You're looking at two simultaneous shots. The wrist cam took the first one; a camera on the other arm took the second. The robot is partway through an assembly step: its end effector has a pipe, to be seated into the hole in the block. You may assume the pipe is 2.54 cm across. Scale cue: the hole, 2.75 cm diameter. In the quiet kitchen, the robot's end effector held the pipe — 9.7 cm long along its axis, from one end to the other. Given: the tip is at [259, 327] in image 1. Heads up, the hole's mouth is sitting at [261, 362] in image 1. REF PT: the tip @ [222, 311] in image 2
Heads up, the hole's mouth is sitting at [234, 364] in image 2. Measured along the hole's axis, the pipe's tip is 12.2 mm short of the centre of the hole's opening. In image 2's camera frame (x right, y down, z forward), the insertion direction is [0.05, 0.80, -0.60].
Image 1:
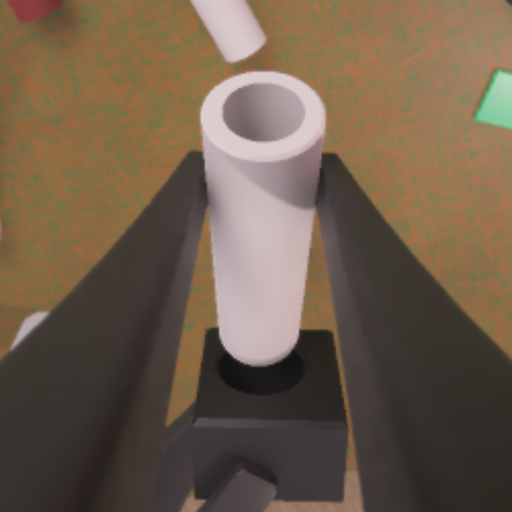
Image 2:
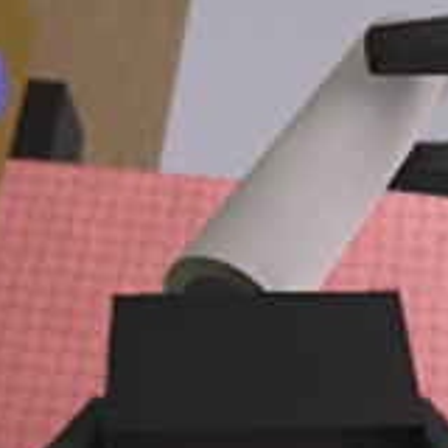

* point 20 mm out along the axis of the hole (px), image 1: [262, 309]
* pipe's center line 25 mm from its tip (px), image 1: [259, 288]
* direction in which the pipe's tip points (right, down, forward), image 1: [0.00, 0.64, 0.77]
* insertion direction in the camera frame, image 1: [-0.01, 0.93, 0.36]
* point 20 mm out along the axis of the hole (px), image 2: [231, 285]
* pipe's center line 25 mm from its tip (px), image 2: [280, 233]
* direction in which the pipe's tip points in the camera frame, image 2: [-0.44, 0.70, -0.55]
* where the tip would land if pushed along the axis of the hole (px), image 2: [224, 360]
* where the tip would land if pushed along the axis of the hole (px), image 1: [258, 358]
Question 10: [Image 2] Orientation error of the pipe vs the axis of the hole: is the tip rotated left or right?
left
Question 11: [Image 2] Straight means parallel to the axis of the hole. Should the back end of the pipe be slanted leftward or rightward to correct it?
It should be slanted leftward.
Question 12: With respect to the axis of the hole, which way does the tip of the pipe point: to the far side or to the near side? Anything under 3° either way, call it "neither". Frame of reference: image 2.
neither
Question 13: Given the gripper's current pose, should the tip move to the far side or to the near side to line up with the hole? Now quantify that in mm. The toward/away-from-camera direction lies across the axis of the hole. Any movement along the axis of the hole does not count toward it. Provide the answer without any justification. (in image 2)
1 mm to the far side
